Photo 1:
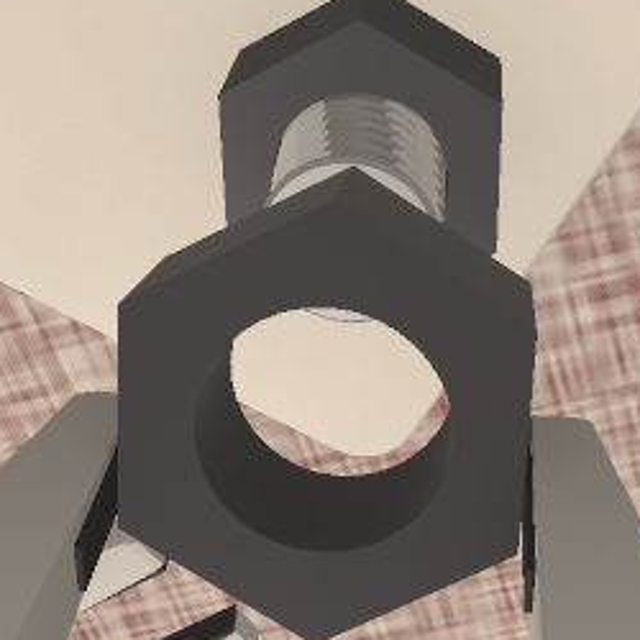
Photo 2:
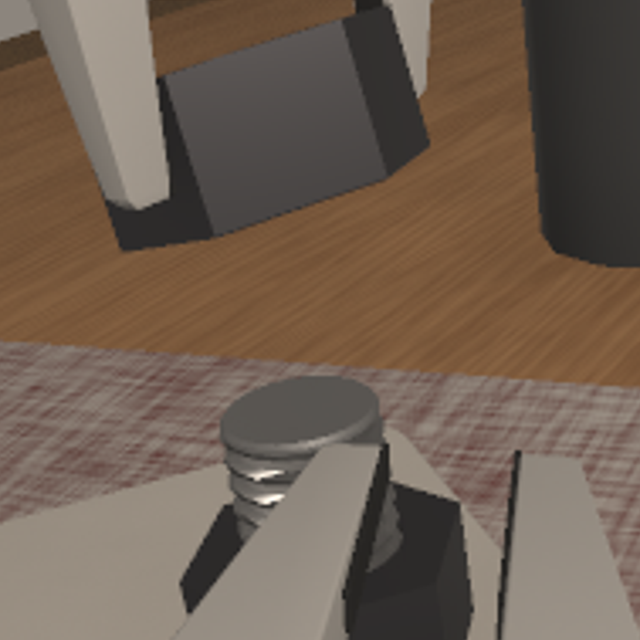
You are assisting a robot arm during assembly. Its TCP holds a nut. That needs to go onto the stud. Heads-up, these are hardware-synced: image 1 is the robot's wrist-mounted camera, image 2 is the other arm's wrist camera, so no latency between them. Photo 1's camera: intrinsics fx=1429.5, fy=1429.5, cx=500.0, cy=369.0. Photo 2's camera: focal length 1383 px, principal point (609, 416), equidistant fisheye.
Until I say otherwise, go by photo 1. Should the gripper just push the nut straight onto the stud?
No. Swing the nut's rear end 3° right and 13° away from the camera, pivoting on its leading end. Shift the nut 2.0 mm left. Then slide it straight on.
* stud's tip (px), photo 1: (348, 244)
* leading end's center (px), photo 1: (344, 370)
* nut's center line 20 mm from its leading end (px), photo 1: (324, 431)
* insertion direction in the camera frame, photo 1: [-0.01, -0.50, 0.86]
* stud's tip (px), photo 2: (298, 408)
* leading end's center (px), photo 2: (278, 197)
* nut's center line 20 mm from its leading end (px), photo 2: (234, 55)
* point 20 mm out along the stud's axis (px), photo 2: (276, 275)
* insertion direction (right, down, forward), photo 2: [0.06, 0.89, 0.45]
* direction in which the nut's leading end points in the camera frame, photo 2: [0.25, 0.91, 0.33]
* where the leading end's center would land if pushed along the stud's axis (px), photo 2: (310, 403)
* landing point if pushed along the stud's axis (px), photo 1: (364, 248)
